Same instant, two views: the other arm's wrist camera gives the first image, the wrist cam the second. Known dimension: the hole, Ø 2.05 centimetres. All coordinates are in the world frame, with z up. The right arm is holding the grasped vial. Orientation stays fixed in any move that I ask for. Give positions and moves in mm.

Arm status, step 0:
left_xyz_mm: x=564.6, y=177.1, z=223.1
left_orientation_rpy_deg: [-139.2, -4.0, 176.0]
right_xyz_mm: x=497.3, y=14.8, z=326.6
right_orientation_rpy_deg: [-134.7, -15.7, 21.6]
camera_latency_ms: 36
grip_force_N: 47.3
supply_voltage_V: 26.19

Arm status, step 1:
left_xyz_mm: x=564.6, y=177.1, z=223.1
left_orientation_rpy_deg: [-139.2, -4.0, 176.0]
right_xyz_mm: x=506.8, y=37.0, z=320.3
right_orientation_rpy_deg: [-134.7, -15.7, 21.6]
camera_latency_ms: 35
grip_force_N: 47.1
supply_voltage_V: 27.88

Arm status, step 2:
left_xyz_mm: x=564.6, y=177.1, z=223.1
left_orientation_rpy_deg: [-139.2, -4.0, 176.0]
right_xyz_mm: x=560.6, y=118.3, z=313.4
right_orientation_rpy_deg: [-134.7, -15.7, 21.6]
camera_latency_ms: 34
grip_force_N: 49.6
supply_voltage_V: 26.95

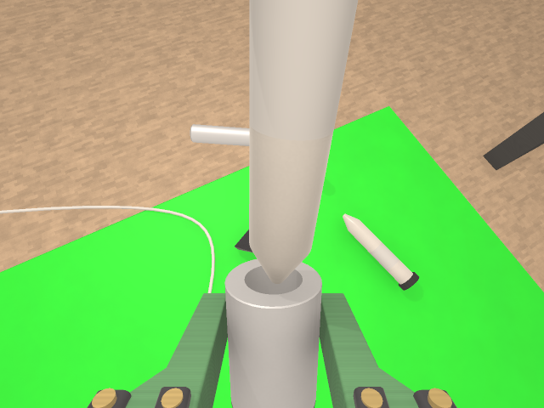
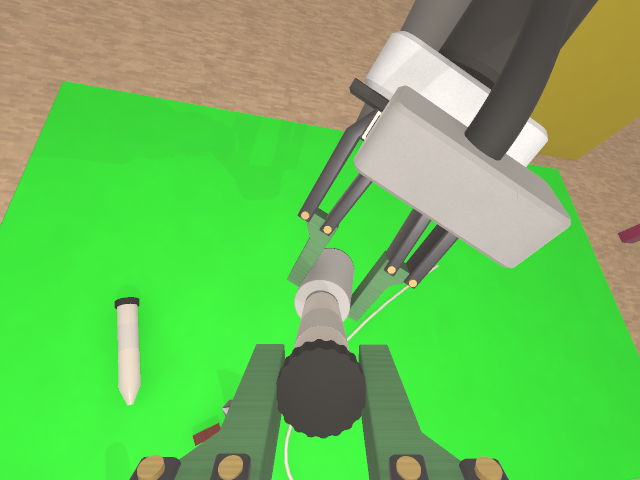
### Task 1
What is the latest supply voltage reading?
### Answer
26.95 V
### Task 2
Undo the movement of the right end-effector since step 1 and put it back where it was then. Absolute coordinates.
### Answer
x=506.8, y=37.0, z=320.3
